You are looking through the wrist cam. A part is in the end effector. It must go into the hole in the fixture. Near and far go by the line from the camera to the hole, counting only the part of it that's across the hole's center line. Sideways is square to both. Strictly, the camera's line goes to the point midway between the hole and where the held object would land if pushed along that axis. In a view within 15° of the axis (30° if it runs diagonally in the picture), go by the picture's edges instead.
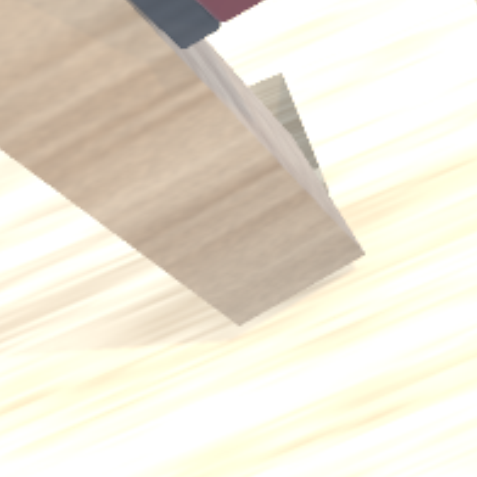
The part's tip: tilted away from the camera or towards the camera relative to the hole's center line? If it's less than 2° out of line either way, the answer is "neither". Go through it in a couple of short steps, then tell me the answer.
Tip at (268, 233)
30 mm back along its center line: (107, 84)
If it were straight, that would be at (58, 48)
The difference has a component of 58.1 px towards the camera
At about 16.18 px/mm, that's 58.1 / 16.18 = 3.6 mm
Its tail end leans asin(3.6 / 30) = 7° that way, so its tip points away from the camera
Final answer: away

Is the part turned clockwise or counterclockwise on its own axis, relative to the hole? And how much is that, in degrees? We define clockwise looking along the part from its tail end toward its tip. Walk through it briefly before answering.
Across its tip, its midline runs from (213, 264) to (323, 202)
Matched to the hole, that would run from (209, 256) to (328, 210)
So it's rolled about 9° counterclockwise
Final answer: 9° counterclockwise

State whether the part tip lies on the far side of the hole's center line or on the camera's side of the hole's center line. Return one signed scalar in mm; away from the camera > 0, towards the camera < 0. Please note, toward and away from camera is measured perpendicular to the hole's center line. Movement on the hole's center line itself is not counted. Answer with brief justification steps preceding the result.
Tip at (268, 233), hole at (239, 160)
Gap along the axis ≈ 3.6 mm
Pushed straight in, it lands at (288, 250)
Its miss has a component of 99.4 px towards the camera
Scale that way ≈ 12.68 px/mm
Offset = 99.4 / 12.68 = 7.8 mm
Final answer: -7.8

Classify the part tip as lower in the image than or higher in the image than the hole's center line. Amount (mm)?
2.5 mm lower

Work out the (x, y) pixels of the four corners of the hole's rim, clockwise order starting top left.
(148, 126), (281, 72), (330, 193), (195, 249)

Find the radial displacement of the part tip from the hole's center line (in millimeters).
8.2
